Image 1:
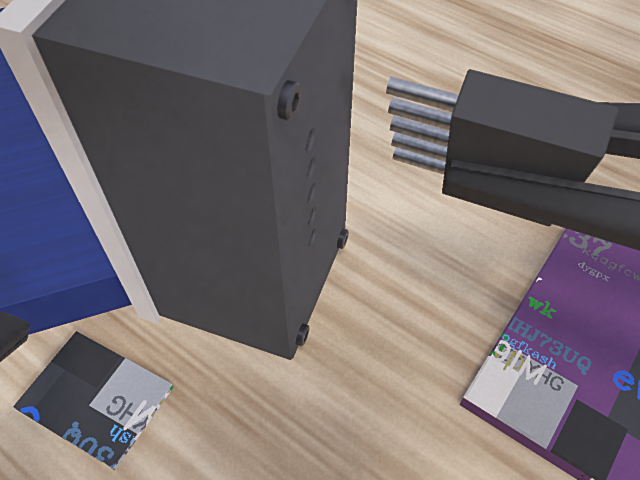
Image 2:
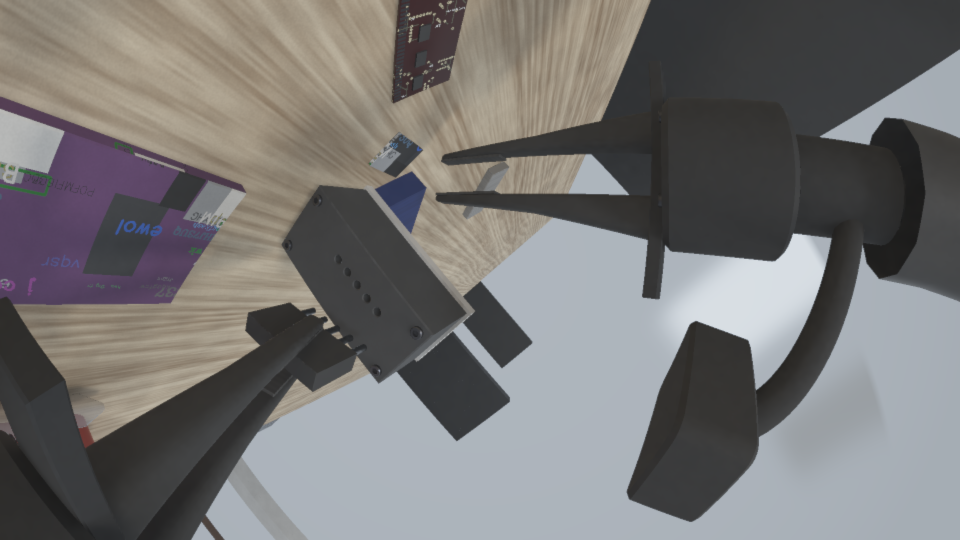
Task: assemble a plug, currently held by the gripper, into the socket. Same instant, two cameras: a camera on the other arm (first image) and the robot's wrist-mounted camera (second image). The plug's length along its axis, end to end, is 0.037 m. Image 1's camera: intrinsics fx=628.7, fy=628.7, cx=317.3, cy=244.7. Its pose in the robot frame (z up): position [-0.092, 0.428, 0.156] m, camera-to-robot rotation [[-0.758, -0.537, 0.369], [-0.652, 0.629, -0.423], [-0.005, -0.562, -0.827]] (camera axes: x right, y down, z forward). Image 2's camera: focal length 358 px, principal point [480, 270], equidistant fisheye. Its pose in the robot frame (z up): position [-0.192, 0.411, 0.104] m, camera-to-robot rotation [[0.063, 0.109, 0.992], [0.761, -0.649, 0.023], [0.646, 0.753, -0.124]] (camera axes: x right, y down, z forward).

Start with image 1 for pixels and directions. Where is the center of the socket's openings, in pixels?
[311, 194]

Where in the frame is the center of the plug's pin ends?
[392, 123]

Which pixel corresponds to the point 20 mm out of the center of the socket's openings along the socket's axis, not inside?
[403, 220]

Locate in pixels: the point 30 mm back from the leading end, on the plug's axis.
[540, 165]

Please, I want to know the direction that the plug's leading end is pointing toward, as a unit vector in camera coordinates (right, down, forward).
[-0.92, -0.32, 0.22]

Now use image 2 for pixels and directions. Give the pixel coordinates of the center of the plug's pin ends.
[337, 328]

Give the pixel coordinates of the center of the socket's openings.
[356, 285]

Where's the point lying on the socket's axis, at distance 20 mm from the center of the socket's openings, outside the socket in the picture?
[327, 292]

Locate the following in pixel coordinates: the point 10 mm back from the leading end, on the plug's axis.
[323, 333]

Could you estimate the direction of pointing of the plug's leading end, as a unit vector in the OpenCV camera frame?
[0.29, -0.10, 0.95]

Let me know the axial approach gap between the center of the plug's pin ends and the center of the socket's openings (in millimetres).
12.2 mm

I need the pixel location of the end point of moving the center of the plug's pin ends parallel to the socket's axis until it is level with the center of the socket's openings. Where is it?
[354, 321]

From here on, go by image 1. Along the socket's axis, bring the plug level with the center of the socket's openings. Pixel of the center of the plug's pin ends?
[335, 108]

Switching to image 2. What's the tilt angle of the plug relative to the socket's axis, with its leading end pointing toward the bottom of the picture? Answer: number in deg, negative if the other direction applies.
1

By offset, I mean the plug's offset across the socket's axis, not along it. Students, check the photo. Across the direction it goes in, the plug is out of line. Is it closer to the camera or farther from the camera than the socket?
Farther

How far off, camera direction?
8.9 mm too far from the camera.

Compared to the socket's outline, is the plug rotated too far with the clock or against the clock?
against

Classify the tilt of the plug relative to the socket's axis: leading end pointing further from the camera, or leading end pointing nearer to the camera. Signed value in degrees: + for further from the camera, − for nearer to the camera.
2

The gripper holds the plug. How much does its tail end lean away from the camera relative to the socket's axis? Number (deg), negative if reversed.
-2

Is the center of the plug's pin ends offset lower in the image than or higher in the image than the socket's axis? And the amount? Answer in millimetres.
Lower, 16.0 mm

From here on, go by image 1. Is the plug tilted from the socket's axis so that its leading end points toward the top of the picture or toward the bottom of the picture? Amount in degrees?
Up, 2 degrees

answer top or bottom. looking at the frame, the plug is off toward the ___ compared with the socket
top

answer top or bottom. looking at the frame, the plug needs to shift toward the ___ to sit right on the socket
bottom
